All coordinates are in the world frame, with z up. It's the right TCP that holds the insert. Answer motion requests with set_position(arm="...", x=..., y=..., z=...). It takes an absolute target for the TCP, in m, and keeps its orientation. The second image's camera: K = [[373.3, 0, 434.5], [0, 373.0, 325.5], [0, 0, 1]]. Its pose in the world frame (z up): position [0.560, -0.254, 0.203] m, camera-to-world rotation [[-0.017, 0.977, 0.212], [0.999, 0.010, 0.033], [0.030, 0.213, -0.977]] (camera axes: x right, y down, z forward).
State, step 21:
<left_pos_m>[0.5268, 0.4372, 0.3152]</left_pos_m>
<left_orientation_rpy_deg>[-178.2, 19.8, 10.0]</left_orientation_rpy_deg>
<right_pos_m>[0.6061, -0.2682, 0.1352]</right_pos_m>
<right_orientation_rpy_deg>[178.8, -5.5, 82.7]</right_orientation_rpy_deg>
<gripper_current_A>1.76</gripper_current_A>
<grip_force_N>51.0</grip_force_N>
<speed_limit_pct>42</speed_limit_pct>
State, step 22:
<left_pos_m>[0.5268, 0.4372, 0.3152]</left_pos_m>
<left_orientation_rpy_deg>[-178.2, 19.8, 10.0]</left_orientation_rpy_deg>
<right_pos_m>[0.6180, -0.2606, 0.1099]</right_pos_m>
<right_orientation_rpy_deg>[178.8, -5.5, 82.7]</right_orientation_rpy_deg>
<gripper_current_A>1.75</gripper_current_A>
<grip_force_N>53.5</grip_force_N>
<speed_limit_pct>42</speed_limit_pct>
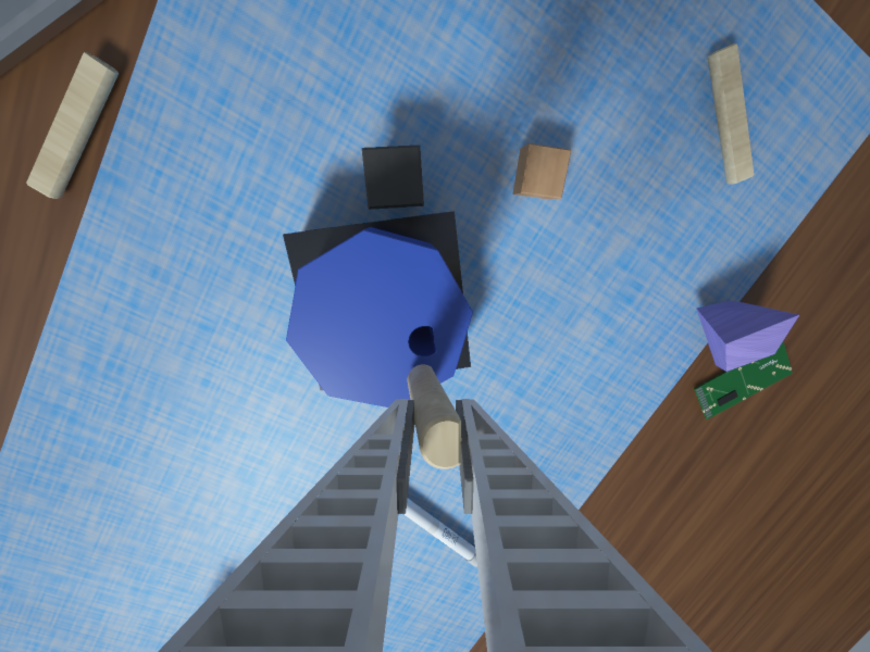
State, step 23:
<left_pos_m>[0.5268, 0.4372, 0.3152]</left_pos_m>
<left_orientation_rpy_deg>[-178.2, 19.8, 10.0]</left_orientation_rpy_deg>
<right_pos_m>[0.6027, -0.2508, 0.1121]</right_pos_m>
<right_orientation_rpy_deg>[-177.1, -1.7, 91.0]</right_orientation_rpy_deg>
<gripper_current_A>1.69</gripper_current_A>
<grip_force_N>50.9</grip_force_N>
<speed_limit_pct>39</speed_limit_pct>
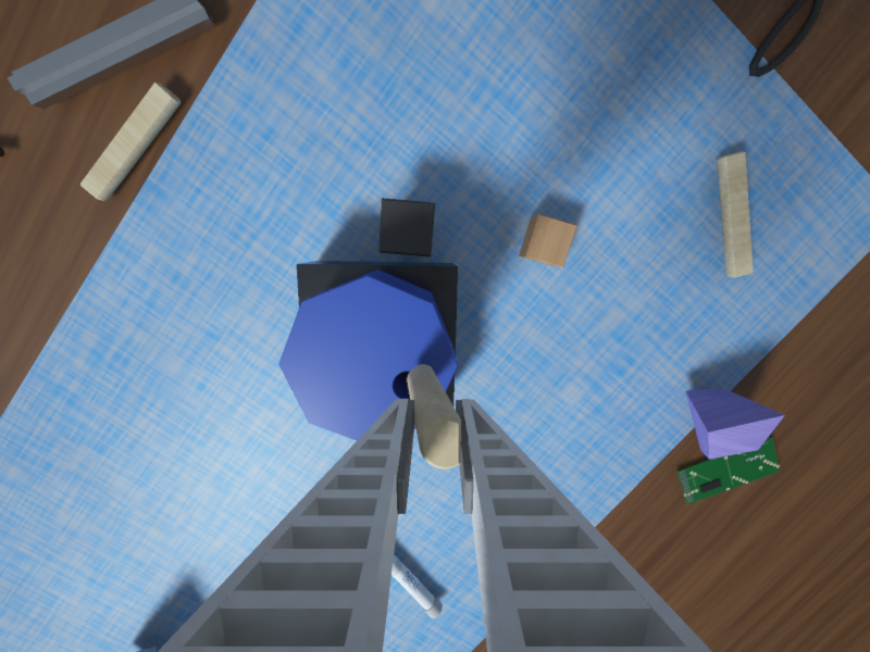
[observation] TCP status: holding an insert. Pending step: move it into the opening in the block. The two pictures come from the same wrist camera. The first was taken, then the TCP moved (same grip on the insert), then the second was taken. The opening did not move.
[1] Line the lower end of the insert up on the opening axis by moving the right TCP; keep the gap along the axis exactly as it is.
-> set_position(arm="right", x=0.6071, y=-0.2563, z=0.1121)
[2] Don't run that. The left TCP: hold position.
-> set_position(arm="left", x=0.5268, y=0.4372, z=0.3152)
